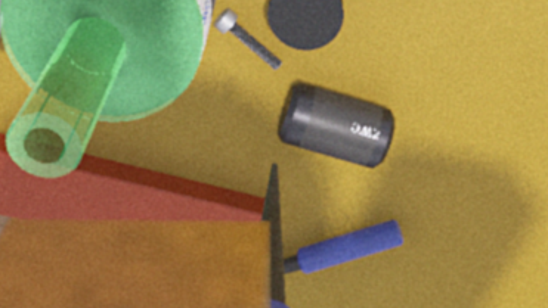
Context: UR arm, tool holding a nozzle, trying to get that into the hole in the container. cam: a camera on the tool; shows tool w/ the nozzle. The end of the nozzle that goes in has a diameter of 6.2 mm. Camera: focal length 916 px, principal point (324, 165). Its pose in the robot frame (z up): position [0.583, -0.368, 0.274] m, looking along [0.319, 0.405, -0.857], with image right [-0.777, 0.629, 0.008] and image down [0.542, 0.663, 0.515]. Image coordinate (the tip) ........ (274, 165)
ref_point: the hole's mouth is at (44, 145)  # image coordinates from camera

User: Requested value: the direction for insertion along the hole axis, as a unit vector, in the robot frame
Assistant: [0.00, 0.00, -1.00]

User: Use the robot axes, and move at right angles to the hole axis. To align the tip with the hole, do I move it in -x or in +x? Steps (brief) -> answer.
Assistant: Move right ≈ -40.9 mm, along [-0.53, 0.85, 0.00]
Move away from the camera ≈ 13.3 mm, along [0.85, 0.53, 0.00]
x: -40.9 × -0.53 + 13.3 × 0.85 = 33.0 mm
=> +x

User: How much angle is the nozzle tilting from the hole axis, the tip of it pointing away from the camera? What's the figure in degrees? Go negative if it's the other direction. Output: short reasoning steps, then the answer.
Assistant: Tip at (274, 165)
20 mm back along its center line: (270, 225)
If it were straight, that would be at (269, 229)
The difference has a component of 4.4 px towards the camera
At about 5.14 px/mm, that's 4.4 / 5.14 = 0.9 mm
Its rear end leans asin(0.9 / 20) = 3° that way, so its tip points away from the camera
=> 3

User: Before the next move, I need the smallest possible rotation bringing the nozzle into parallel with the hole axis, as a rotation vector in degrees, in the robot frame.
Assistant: [-2, 2, 0]

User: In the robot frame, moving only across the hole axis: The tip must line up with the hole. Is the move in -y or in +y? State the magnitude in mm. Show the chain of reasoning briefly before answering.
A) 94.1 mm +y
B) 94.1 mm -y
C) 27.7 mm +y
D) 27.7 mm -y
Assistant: Move right ≈ -40.9 mm, along [-0.53, 0.85, 0.00]
Move away from the camera ≈ 13.3 mm, along [0.85, 0.53, 0.00]
y: -40.9 × 0.85 + 13.3 × 0.53 = -27.7 mm
=> D

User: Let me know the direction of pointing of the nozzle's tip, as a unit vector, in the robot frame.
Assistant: [0.03, 0.03, -1.00]

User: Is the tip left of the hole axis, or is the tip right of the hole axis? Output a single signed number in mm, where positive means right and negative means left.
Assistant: 40.9

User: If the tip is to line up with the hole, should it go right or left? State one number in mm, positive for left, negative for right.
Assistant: 40.9

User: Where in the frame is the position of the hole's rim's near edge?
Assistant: (48, 128)

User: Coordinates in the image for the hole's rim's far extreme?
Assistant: (40, 162)

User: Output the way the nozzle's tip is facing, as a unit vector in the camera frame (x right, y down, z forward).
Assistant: [-0.02, -0.48, 0.88]

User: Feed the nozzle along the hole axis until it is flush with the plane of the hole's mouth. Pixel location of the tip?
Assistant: (275, 148)
